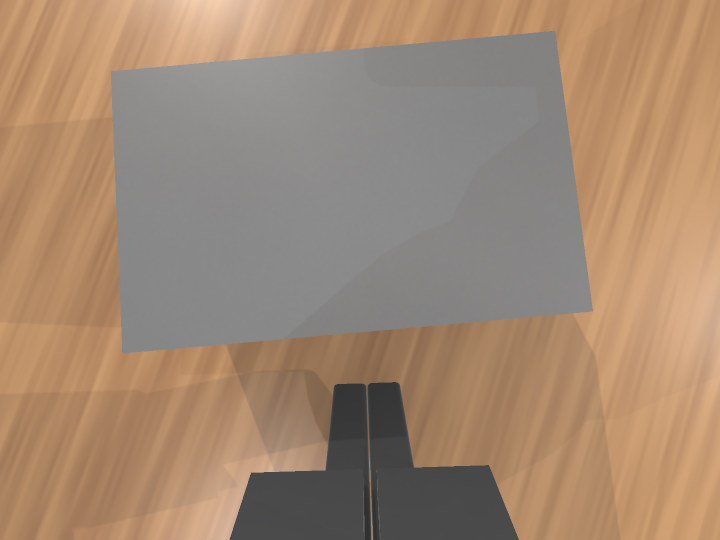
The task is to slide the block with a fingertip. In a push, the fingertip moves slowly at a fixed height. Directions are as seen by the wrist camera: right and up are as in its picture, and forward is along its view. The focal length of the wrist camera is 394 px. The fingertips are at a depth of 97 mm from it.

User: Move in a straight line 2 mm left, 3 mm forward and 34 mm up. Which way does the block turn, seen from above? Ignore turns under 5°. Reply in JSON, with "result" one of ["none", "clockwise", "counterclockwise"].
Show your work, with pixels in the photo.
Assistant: The push goes from (367, 413) to (358, 274).
In the photo, it goes mostly up.
The center of mass is at (349, 216). Projected to the push's height, it's at (351, 227).
The push's line passes through the center of mass.
Pushing up, through the center of mass, slides it with almost no turn.
Answer: {"result": "none"}
